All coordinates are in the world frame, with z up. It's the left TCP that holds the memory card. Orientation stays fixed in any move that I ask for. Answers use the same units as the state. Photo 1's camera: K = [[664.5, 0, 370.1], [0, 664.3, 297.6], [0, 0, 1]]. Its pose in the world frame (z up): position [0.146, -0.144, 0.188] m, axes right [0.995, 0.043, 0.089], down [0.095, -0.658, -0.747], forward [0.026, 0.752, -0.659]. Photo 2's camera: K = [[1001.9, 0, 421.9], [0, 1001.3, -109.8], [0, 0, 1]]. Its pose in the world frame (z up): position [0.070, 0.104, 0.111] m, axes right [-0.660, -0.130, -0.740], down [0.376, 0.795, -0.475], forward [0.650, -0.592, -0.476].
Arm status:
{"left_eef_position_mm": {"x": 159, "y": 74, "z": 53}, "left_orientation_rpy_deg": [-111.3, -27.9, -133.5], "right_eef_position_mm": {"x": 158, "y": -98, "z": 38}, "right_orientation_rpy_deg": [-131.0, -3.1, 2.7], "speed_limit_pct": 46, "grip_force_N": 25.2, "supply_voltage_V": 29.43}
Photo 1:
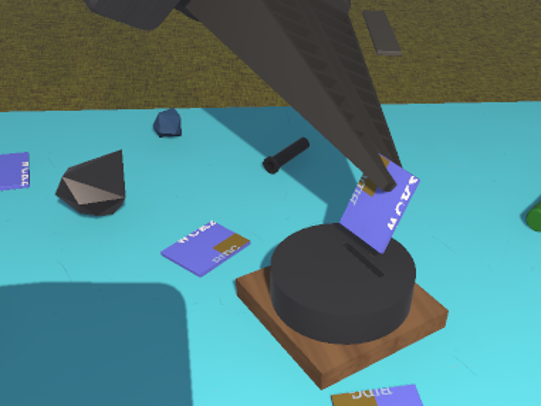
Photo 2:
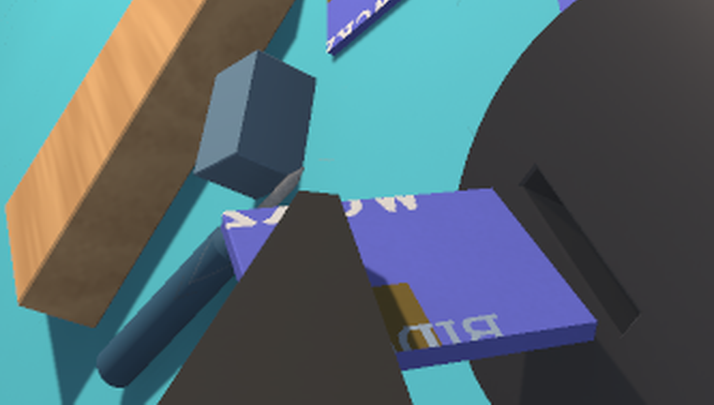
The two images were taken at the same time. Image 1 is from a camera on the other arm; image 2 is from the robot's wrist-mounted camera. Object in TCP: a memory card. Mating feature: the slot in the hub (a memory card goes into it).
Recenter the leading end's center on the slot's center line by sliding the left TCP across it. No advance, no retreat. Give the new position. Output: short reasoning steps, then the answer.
Now at {"x": 159, "y": 74, "z": 53}
Move by {"x": 2, "y": -4, "z": 0}
x: 159 + 2 = 161
y: 74 - 4 = 70
z: 53 + 0 = 53
=> {"x": 161, "y": 70, "z": 53}
